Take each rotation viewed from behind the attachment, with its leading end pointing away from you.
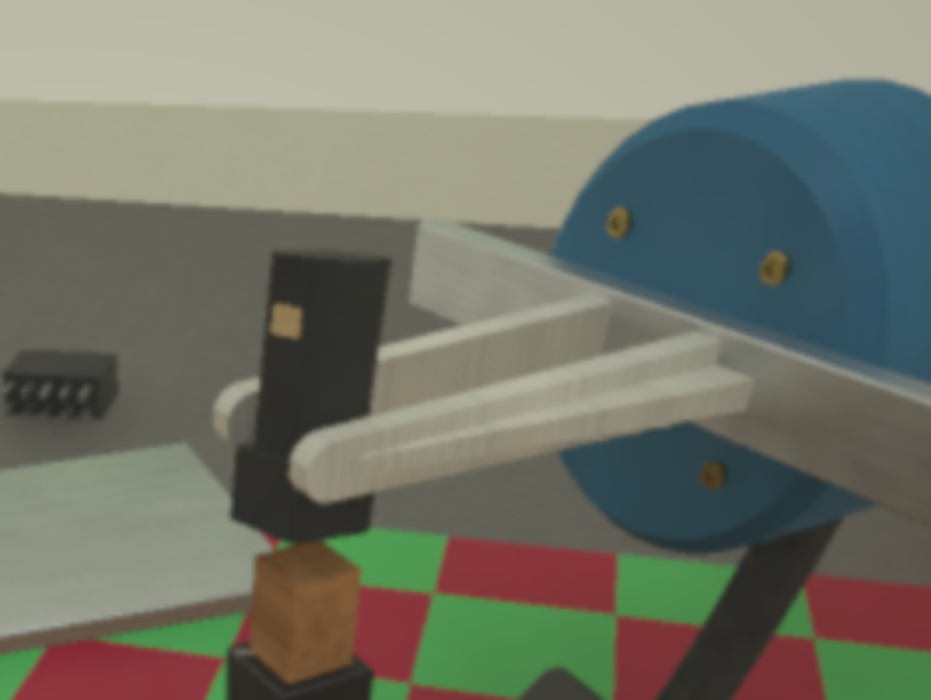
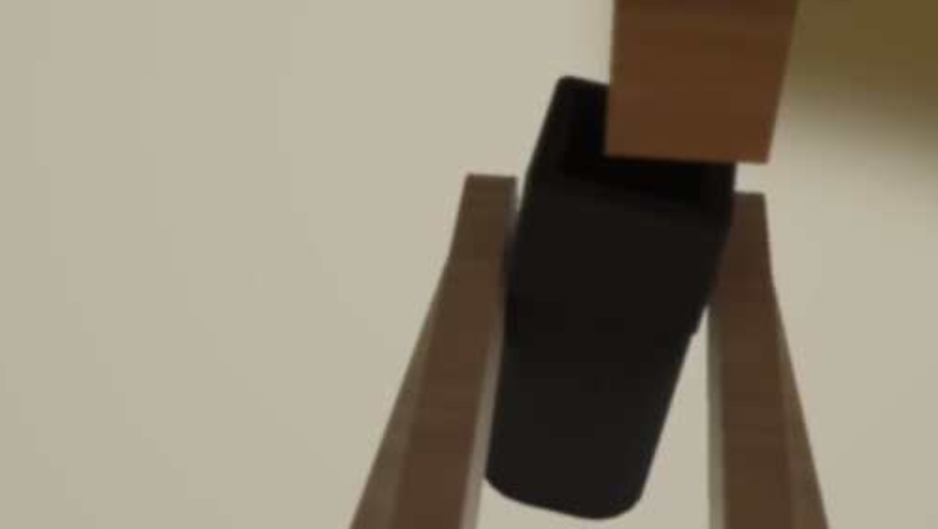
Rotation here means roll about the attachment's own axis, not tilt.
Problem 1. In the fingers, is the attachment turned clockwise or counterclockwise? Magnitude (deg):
counterclockwise, 6°
